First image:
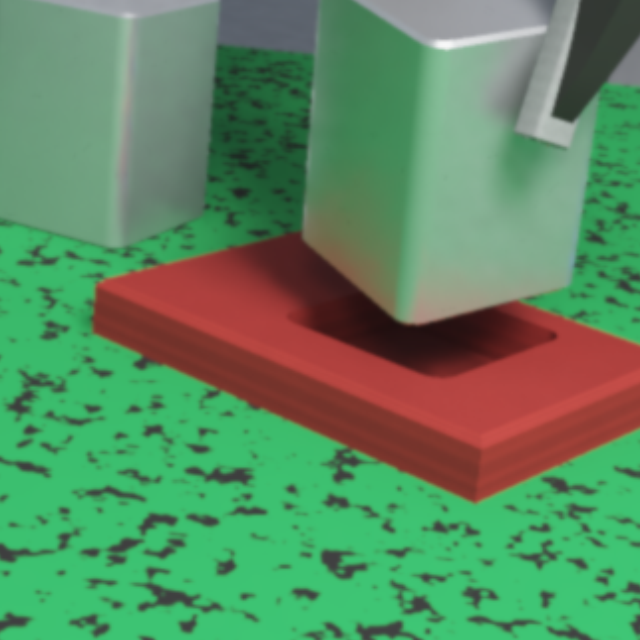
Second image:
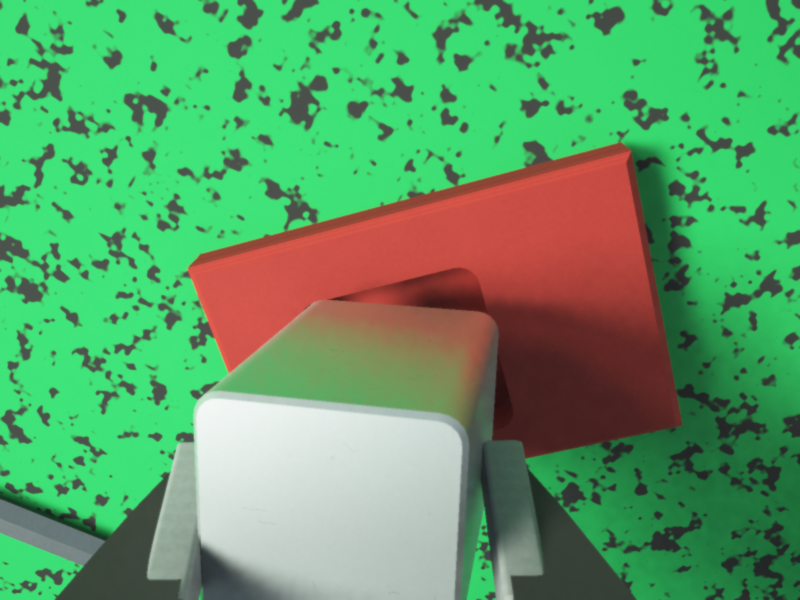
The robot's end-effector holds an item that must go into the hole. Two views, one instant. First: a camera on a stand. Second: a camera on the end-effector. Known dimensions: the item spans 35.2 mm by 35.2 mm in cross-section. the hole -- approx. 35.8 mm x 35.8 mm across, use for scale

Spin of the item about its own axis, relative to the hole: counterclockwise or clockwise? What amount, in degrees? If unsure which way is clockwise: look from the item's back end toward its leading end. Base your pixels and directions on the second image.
clockwise, 17°

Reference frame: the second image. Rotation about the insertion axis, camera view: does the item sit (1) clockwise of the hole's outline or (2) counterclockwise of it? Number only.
1

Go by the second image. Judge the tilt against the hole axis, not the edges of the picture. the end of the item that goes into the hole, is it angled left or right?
right

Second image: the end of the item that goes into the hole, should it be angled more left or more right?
left

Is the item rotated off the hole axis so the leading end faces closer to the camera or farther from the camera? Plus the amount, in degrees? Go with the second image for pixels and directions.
farther, 6°

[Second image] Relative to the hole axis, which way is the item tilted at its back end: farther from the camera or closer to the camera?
closer
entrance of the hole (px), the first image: [423, 325]
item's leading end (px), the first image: [435, 261]
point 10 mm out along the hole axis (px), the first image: [429, 271]
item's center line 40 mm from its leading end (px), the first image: [459, 42]
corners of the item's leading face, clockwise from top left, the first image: [299, 237], [460, 202], [573, 286], [406, 328]
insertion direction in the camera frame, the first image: [-0.10, 0.95, 0.31]
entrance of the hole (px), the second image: [408, 367]
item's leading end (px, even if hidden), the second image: [398, 396]
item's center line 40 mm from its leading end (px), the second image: [342, 501]
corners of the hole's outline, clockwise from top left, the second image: [294, 307], [474, 262], [517, 425], [349, 462]
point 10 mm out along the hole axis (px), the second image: [405, 391]
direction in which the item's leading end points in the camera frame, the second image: [0.19, -0.24, 0.95]
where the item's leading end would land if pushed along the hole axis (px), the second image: [402, 367]
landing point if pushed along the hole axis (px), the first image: [427, 328]
